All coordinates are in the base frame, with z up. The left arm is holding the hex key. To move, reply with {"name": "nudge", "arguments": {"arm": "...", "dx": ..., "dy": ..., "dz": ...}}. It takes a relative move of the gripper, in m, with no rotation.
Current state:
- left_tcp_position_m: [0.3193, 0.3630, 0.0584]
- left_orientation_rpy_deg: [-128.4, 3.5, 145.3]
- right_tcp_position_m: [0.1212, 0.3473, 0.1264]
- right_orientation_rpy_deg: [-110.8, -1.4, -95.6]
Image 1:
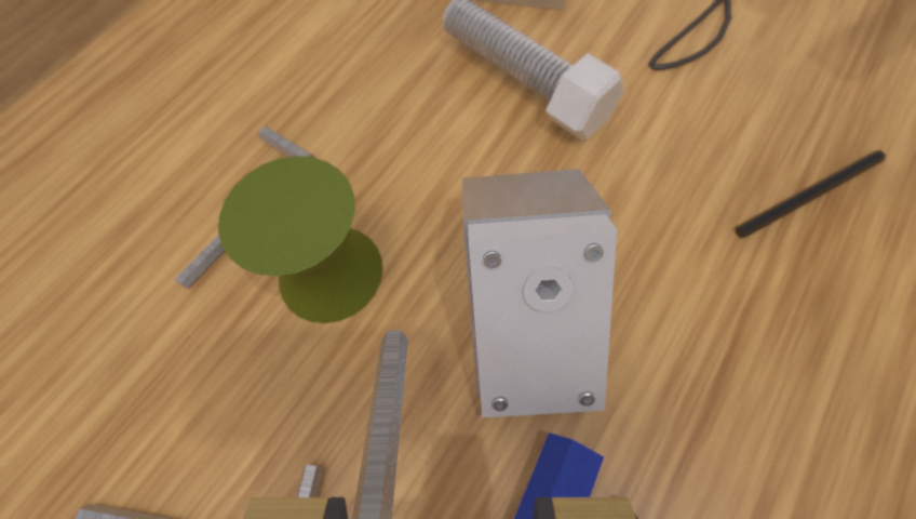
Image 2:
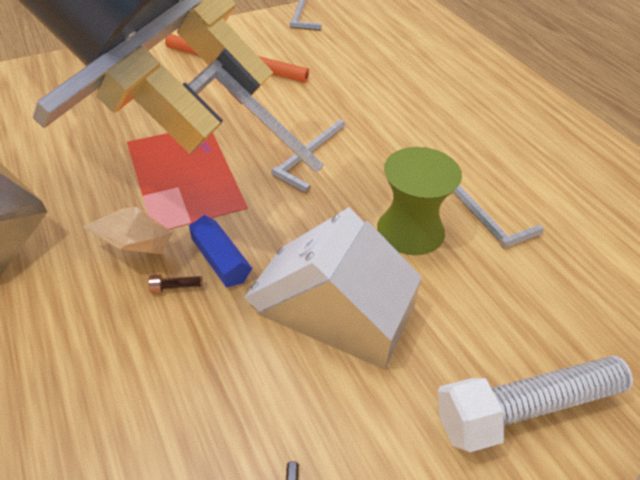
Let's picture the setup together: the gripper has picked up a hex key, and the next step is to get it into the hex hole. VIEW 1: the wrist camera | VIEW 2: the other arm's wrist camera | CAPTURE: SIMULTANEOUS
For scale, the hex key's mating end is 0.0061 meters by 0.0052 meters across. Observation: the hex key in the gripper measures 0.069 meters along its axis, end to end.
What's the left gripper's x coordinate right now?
0.3193
